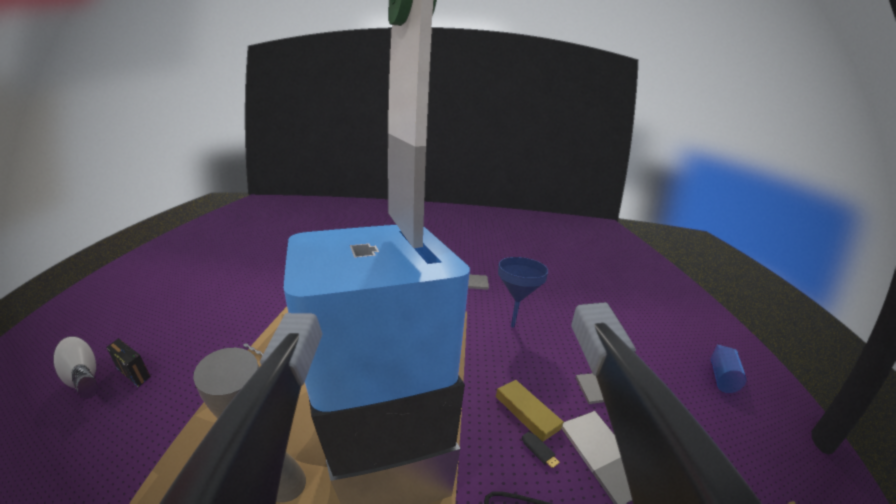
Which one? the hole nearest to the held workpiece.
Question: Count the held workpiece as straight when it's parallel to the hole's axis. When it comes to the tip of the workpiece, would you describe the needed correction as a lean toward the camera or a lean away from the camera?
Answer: Toward
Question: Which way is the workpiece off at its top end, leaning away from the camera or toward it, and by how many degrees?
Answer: Toward the camera, 5°
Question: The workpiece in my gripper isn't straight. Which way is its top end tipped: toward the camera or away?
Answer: Toward the camera.
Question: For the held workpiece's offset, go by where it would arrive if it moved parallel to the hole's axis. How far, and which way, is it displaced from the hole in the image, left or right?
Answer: 6.2 mm left
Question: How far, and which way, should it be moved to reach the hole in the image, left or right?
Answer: 6.2 mm right
